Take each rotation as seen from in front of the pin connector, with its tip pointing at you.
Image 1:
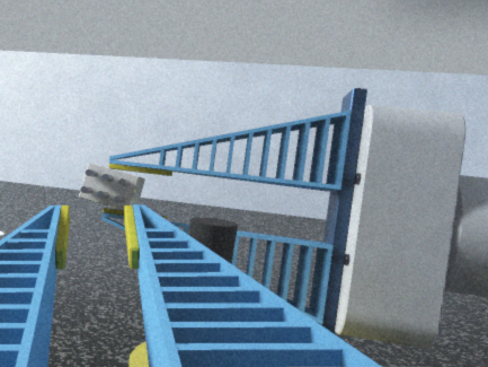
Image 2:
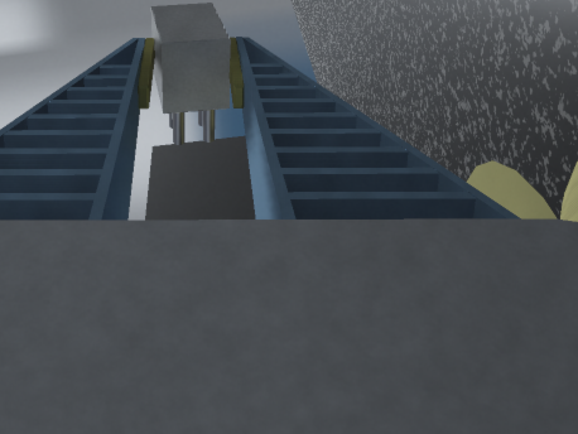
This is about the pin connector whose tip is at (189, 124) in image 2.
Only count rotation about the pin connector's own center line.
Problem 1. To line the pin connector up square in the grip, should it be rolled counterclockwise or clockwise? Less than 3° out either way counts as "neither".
Counterclockwise
